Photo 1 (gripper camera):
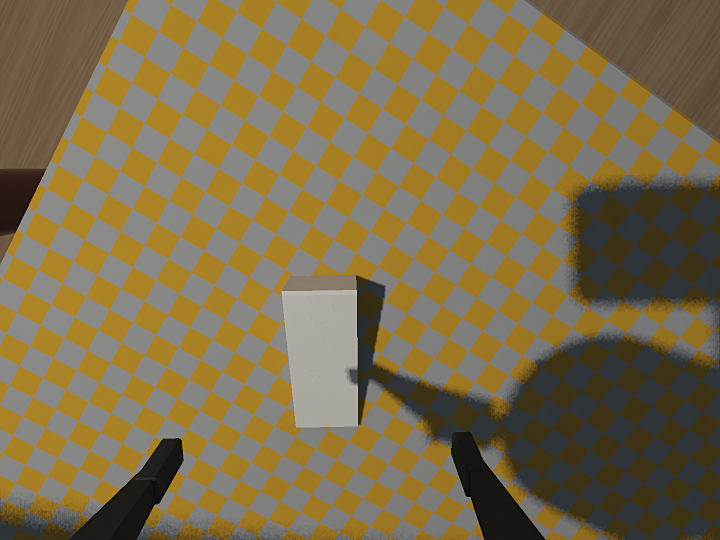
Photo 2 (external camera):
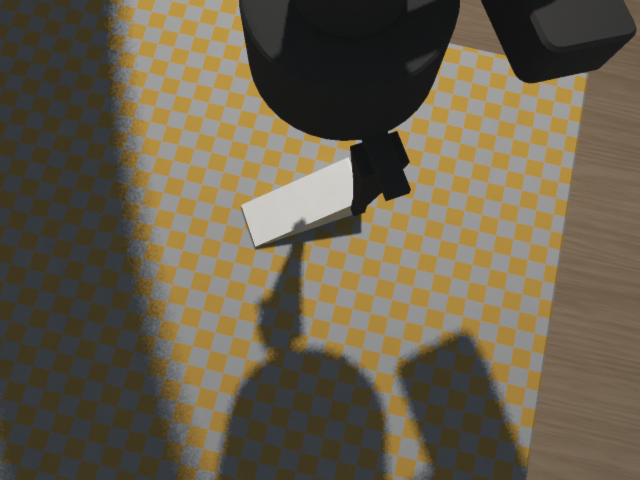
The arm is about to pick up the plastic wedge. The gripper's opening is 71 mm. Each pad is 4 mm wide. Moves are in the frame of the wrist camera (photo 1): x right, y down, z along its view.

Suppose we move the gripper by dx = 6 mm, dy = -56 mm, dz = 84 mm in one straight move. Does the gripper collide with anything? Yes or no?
No

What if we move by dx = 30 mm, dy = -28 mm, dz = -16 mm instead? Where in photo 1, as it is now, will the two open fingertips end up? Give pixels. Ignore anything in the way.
(289, 353) and (594, 347)
